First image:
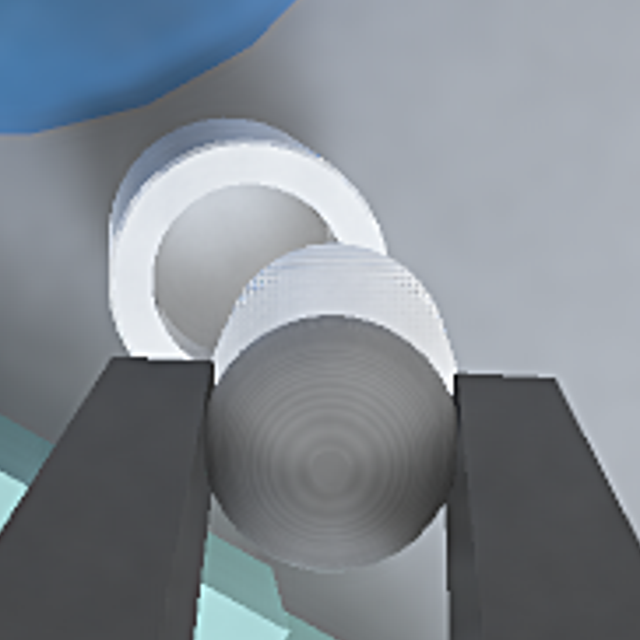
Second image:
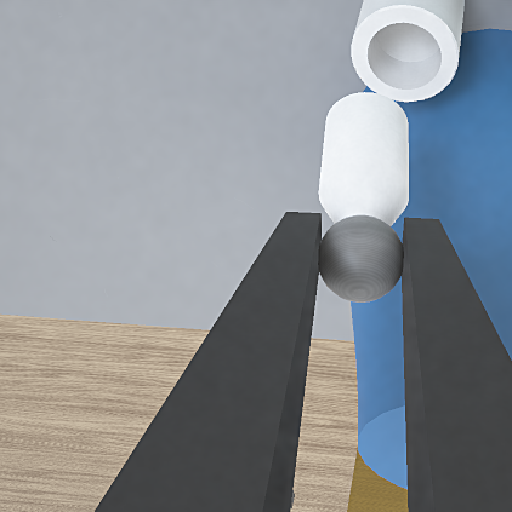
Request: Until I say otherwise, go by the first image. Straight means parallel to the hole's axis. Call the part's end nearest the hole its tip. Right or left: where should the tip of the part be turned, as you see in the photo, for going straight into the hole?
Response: left

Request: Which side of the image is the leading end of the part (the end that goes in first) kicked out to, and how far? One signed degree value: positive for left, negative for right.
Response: -6°

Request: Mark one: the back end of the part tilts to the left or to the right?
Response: left

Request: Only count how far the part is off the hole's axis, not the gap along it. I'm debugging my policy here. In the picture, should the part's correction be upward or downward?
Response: Upward

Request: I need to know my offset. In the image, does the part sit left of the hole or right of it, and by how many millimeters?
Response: Right of it, 4.2 mm
